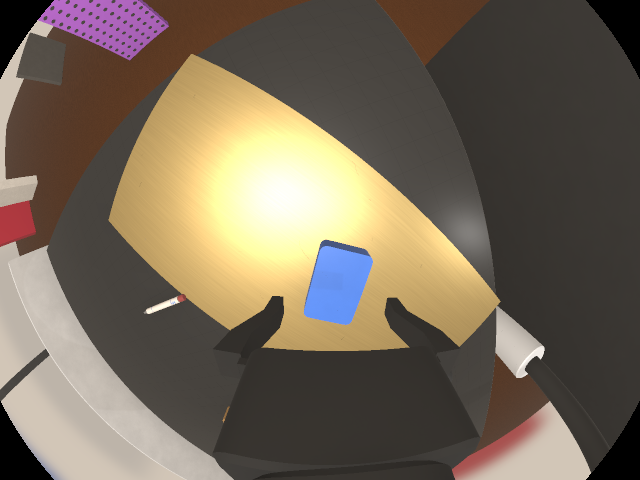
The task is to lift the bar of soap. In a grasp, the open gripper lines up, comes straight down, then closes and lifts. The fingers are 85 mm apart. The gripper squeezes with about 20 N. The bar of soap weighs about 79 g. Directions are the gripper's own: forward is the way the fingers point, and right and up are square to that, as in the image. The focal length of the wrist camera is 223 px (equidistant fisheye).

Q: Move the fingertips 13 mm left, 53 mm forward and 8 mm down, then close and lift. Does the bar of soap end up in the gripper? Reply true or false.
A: false

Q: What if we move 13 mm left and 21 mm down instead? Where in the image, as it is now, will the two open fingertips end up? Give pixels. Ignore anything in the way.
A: (270, 323) and (367, 326)

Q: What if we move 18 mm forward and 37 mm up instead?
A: (285, 256) and (385, 258)
